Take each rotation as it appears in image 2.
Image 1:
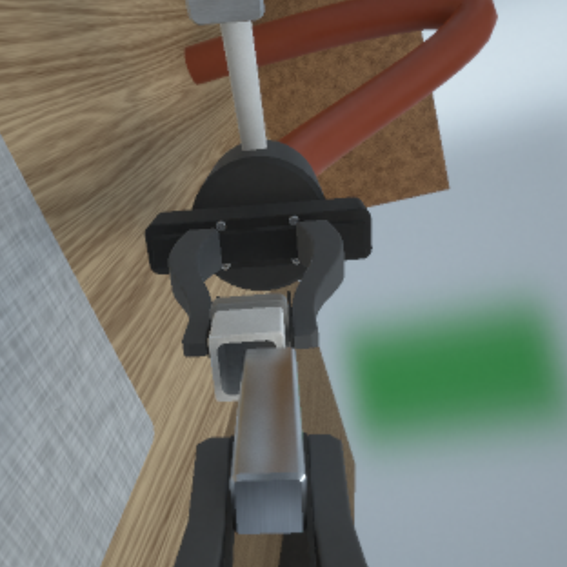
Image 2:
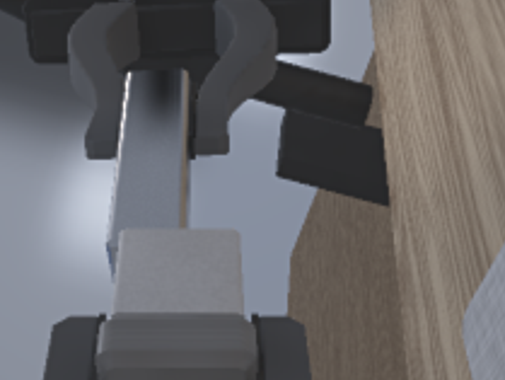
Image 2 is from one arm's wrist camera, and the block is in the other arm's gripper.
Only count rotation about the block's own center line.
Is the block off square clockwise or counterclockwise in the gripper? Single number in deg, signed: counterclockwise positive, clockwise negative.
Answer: 0.0
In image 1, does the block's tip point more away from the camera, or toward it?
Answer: away
